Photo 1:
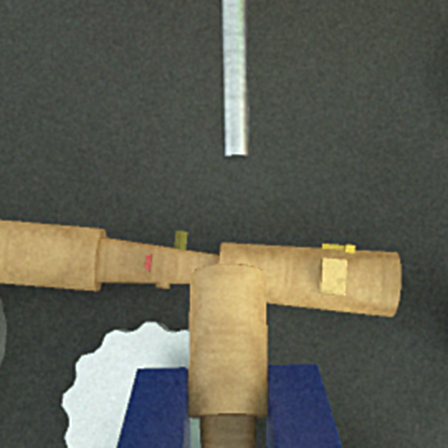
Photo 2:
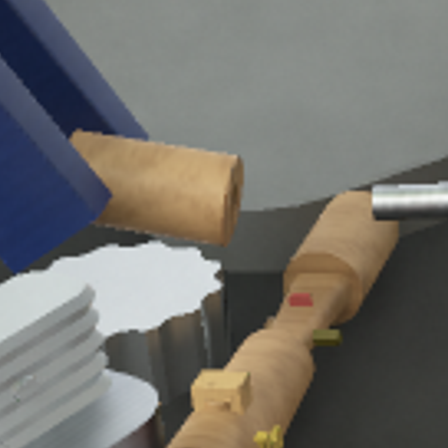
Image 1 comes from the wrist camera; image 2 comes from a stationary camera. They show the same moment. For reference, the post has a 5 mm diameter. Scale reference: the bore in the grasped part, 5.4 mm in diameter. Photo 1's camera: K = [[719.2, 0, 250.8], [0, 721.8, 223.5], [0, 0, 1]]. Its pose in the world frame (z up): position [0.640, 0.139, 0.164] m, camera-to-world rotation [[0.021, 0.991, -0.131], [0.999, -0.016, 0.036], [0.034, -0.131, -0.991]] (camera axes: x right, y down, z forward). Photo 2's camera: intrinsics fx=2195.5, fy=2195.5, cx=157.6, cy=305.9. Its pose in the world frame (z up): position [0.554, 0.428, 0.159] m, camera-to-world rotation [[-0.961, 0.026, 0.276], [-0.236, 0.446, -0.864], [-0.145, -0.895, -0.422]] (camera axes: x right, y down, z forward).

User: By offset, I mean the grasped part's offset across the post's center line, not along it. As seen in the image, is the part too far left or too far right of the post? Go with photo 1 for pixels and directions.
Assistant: Too far left
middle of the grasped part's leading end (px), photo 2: (233, 201)
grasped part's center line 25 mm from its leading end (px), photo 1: (228, 417)
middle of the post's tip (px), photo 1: (236, 157)
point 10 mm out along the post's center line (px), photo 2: (306, 206)
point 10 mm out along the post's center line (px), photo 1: (237, 211)
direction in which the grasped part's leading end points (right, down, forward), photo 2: [0.97, 0.17, -0.20]
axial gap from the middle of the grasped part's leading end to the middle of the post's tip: 21.3 mm
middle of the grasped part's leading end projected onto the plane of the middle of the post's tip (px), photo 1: (226, 157)
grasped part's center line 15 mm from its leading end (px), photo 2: (135, 185)
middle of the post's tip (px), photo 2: (374, 203)
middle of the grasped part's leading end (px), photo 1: (228, 273)
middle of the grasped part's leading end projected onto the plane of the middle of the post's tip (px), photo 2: (376, 195)
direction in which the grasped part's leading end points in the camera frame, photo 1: [-0.01, -0.94, 0.34]
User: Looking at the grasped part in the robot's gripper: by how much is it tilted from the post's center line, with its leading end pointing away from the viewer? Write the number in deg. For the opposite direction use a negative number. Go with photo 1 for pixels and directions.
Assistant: 12
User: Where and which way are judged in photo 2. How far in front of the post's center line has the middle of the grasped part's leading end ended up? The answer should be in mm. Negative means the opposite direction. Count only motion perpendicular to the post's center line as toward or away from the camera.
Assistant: -1.6
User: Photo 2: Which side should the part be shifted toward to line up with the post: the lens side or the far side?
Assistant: the lens side
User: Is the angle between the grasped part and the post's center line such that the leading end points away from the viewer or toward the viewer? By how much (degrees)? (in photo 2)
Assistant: away, 4°
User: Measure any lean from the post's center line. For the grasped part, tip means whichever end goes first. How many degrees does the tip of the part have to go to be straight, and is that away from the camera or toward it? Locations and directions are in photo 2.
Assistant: 4°, toward the camera
